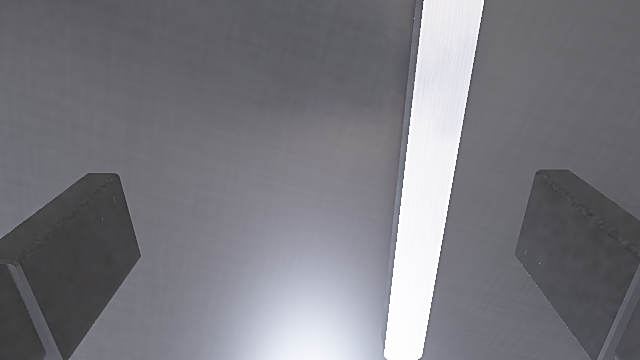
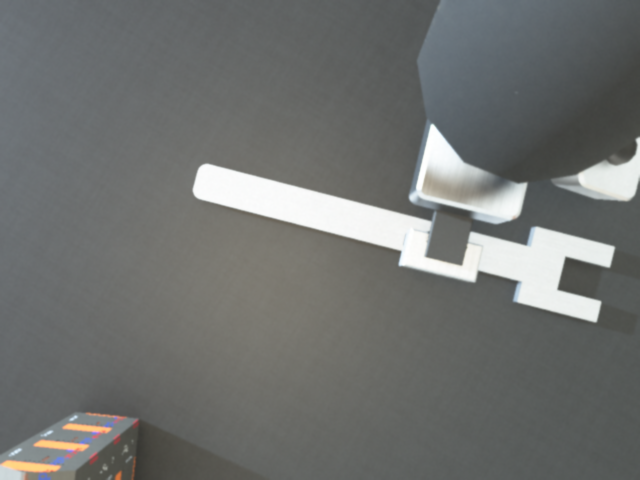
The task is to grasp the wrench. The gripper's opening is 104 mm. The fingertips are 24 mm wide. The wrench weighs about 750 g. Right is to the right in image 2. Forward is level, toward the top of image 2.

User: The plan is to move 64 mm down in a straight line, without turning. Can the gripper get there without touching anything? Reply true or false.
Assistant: true
